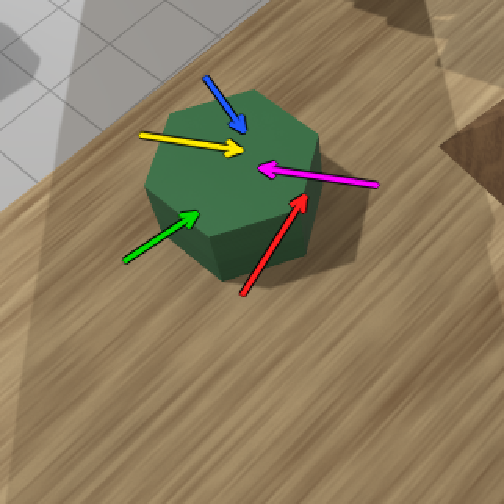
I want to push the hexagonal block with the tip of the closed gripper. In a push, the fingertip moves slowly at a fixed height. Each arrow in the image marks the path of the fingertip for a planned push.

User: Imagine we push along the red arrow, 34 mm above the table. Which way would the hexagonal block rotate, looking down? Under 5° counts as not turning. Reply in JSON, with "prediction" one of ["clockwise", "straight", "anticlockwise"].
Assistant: {"prediction": "anticlockwise"}
